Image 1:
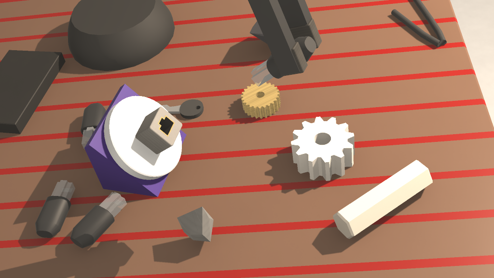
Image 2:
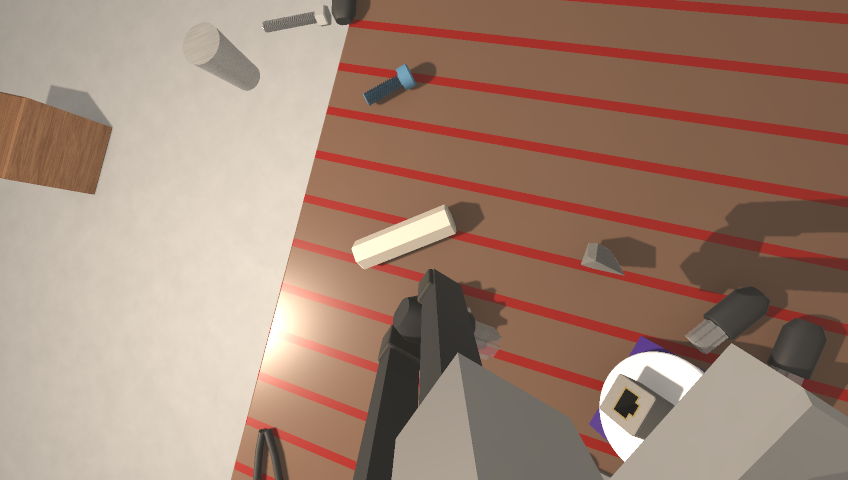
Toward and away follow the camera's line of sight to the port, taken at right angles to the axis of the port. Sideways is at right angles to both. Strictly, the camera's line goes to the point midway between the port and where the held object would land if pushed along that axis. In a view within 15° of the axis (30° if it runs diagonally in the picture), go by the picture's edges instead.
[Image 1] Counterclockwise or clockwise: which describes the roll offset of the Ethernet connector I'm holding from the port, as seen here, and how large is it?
Clockwise, 9.4°.
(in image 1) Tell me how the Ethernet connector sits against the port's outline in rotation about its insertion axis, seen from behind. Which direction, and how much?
Clockwise, 9.4 degrees
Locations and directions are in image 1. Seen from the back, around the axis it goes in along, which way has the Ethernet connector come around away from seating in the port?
Clockwise
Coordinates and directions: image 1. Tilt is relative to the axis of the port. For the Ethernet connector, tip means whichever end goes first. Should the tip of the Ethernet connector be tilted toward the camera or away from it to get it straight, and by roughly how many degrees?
Away from the camera, 2.3°
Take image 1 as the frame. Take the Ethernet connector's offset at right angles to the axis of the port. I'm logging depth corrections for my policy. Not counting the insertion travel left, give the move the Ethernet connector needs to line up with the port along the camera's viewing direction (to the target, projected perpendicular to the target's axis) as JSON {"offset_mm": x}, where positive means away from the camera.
{"offset_mm": -1.0}
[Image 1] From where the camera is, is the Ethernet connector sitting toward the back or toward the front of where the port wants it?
back
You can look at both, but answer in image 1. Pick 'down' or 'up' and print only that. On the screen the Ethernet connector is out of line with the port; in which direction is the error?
down
